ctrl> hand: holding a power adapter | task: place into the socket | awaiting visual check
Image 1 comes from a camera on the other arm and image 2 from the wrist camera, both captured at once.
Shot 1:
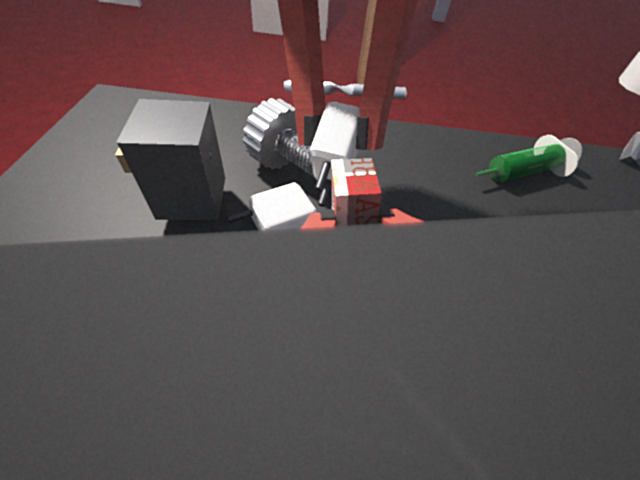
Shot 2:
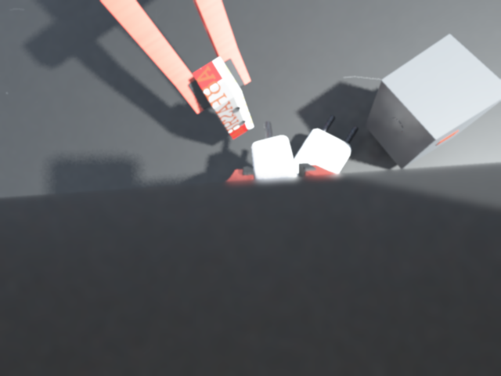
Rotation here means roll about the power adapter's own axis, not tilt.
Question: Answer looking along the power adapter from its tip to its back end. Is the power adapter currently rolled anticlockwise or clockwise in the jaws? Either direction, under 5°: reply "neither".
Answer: Clockwise
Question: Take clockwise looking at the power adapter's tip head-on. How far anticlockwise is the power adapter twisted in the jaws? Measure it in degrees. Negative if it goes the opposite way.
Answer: -15
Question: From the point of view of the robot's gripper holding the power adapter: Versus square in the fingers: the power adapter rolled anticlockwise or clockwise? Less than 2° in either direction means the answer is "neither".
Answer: Anticlockwise
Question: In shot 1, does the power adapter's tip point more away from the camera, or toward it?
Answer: Toward
